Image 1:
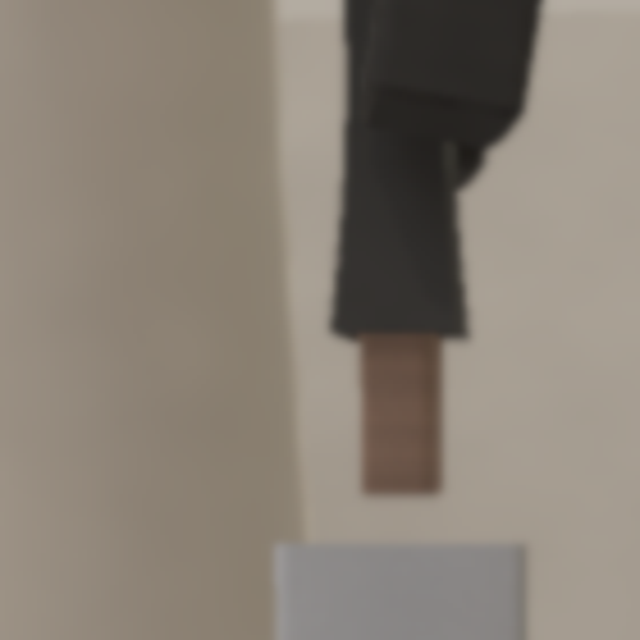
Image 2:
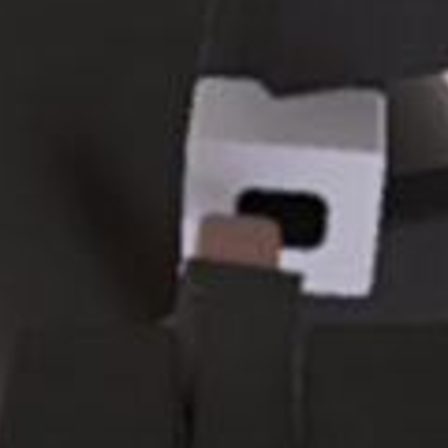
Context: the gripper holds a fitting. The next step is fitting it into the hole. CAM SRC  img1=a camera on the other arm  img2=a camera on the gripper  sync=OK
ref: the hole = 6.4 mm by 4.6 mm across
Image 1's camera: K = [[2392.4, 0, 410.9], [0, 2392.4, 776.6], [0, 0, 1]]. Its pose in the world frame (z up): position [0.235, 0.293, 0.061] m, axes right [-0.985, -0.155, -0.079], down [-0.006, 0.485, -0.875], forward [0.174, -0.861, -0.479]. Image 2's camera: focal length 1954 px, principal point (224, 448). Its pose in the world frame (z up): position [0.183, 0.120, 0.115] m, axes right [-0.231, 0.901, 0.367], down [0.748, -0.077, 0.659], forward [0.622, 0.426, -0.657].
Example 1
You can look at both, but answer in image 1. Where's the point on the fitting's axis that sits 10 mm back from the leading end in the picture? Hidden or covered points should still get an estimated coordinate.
(401, 296)
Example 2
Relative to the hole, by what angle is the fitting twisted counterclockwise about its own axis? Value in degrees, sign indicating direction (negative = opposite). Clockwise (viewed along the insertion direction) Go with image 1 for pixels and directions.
-7
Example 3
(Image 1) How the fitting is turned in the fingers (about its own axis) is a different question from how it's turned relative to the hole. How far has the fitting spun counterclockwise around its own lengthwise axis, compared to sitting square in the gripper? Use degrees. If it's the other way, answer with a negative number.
-11
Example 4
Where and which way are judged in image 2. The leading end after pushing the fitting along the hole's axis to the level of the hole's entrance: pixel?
(238, 215)
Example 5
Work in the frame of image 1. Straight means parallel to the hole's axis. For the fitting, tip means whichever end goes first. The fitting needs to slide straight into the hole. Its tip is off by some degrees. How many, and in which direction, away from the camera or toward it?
4 degrees, away from the camera.
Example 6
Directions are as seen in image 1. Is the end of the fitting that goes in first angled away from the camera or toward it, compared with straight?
away
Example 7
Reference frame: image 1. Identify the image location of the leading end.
(402, 495)
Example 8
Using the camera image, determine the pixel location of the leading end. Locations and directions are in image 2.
(236, 237)
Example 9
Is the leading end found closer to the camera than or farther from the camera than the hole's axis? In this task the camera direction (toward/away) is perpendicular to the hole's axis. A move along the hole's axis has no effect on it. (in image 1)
farther
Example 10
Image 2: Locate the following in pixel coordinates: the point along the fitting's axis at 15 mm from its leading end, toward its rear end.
(238, 365)
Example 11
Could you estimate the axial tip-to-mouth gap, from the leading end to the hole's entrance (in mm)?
2.9
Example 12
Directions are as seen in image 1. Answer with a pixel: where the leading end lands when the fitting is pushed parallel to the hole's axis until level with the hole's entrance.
(402, 552)
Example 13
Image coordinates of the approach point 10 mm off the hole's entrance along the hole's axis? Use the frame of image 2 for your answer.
(274, 299)
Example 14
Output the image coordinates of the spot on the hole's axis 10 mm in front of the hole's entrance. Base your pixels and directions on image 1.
(399, 348)
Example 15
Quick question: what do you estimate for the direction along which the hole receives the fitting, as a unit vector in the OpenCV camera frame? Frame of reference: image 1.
[0.00, 1.00, 0.05]
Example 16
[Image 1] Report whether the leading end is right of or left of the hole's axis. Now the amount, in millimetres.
0.1 mm right
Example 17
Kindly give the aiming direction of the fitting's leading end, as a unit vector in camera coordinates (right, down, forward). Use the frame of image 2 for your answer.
[0.00, -0.63, 0.78]
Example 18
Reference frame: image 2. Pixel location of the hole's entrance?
(280, 219)
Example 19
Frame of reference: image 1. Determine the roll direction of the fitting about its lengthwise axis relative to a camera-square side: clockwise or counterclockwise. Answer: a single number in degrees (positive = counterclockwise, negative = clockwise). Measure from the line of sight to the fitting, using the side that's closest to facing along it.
-7
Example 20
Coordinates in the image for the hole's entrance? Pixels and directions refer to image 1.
(400, 550)
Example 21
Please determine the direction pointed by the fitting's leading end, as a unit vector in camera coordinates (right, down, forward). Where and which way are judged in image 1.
[0.00, 0.99, 0.12]
